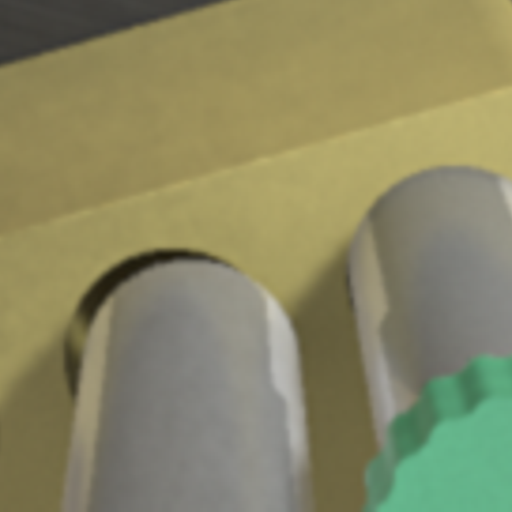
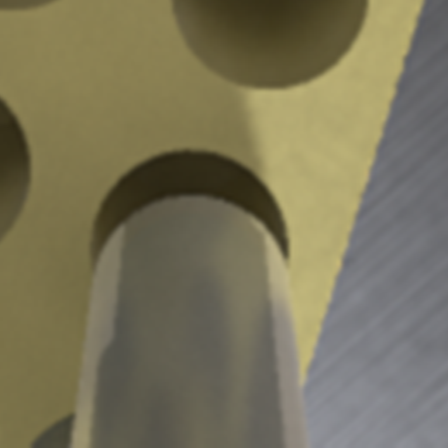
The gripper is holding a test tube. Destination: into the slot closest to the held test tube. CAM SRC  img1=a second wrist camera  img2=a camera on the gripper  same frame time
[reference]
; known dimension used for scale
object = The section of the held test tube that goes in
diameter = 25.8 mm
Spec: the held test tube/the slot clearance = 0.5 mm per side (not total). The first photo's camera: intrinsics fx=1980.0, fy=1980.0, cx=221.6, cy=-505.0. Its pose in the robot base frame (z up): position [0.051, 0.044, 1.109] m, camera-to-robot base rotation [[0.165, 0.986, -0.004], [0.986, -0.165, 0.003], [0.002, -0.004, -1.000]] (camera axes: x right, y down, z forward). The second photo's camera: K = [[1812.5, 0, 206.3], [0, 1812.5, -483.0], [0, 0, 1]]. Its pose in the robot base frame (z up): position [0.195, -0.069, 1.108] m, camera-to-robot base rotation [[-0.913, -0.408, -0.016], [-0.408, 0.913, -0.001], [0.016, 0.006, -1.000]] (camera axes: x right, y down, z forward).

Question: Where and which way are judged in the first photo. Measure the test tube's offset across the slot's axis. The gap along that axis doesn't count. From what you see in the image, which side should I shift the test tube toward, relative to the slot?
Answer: The left
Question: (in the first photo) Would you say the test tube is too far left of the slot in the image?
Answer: No
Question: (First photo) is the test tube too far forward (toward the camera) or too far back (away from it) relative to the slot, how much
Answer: too far forward, 1.9 mm
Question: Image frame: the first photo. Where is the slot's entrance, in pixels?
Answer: (172, 356)
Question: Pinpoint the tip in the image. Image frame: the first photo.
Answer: (191, 364)
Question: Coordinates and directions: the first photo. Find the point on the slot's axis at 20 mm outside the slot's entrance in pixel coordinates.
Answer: (168, 433)
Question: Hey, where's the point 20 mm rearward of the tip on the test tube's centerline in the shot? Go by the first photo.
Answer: (189, 446)
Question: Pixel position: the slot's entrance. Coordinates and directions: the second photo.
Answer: (189, 248)
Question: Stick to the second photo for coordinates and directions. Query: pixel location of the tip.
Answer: (191, 291)
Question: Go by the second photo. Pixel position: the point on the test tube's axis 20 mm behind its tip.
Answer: (191, 363)
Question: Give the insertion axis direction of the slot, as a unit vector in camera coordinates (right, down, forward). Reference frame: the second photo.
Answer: [-0.02, -0.01, 1.00]
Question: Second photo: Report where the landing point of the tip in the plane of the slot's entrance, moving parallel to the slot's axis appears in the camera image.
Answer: (191, 270)
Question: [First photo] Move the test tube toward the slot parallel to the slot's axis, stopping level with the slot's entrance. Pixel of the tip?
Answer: (191, 341)
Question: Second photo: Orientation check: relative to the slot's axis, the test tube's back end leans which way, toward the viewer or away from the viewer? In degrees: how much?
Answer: 0.1 deg toward
